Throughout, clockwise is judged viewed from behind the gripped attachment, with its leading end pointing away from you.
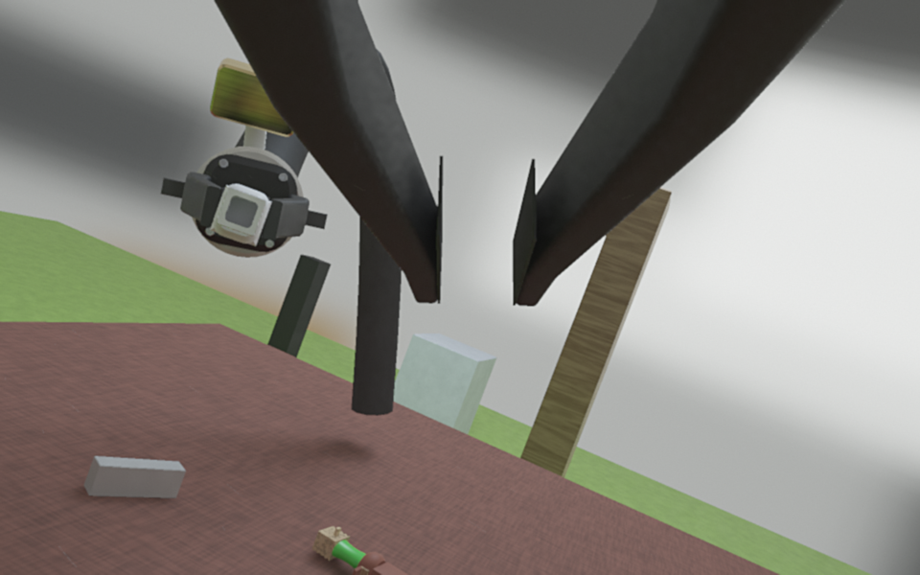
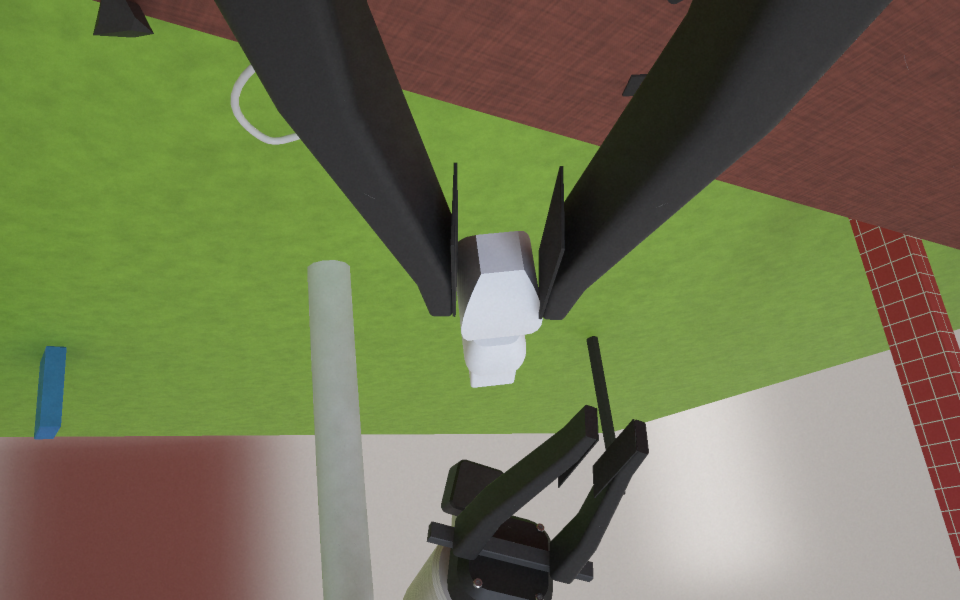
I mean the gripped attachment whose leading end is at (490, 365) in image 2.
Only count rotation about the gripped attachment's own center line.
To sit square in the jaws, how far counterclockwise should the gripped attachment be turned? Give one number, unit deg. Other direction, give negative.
-8
